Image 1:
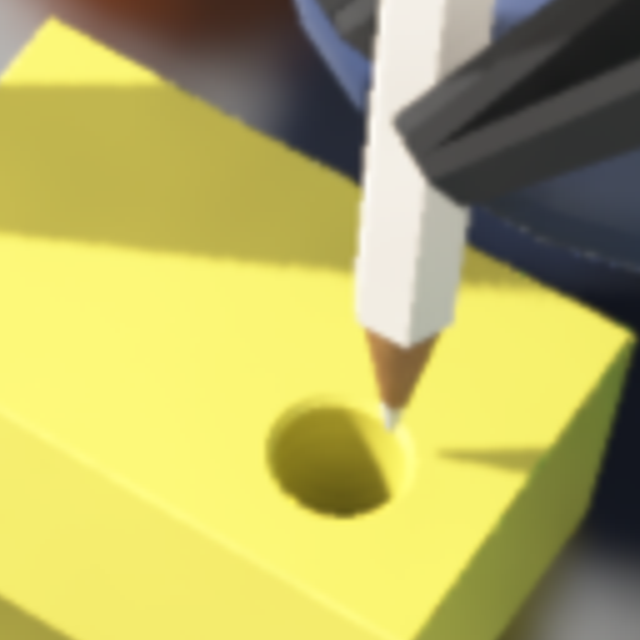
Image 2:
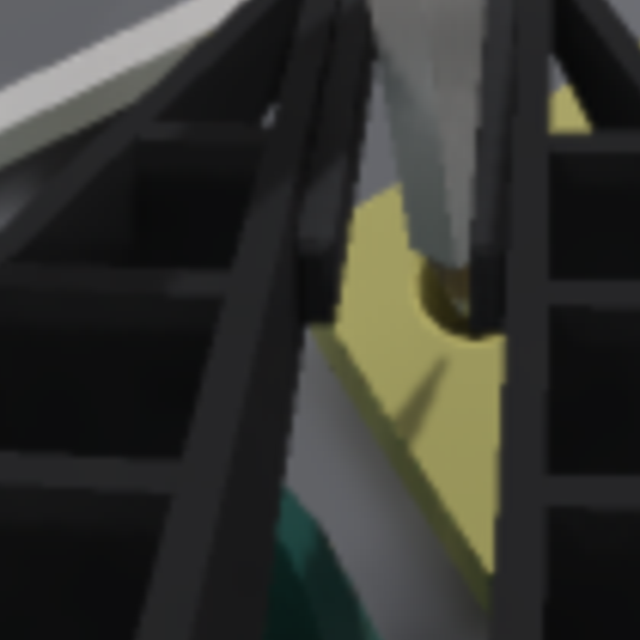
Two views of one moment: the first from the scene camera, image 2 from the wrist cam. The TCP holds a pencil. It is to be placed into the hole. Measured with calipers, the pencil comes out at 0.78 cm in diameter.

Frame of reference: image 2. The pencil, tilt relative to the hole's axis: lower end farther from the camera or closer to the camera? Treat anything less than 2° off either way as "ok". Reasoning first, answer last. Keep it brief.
If it were straight, the pencil would be seen about 19° from end-on
It's seen about 22° from end-on
Its tail end leans 22 - 19 = 3° farther from the camera, so its lower end points closer to the camera
Answer: closer

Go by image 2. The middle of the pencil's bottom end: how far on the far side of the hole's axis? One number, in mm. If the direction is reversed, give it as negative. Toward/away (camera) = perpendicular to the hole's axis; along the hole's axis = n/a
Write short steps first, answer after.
Image 2: lower end at [464, 309], hole at [476, 282]
Image 1: lower end at [391, 428], hole at [340, 456]
Let g be the gap along the axis, d the offset away from image 2's camera, and s the offset to the right in image 2
s ≈ -1.3 mm
In image 2 it looks -2.2 mm out along the axis: 0.33 g + 0.94 d + 0.01 s = -2.2
In image 1 it looks 2.8 mm out along the axis: 0.54 g - 0.59 d + 0.6 s = 2.8
Solving: g = 3.0 mm, d = -3.4 mm
Answer: -3.4
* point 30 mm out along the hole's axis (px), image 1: [383, 231]
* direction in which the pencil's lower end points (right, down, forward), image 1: [0.11, 0.57, 0.82]
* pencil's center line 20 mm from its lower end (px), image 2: [452, 210]
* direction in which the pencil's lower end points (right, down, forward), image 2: [0.04, 0.53, 0.85]
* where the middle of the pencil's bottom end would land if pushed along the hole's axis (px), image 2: [465, 321]
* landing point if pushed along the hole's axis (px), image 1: [387, 450]

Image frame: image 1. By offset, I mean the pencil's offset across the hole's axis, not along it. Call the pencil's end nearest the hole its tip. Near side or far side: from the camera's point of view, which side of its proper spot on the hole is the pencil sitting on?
Far side

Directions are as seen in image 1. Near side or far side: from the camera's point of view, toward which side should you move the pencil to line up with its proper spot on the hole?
Near side
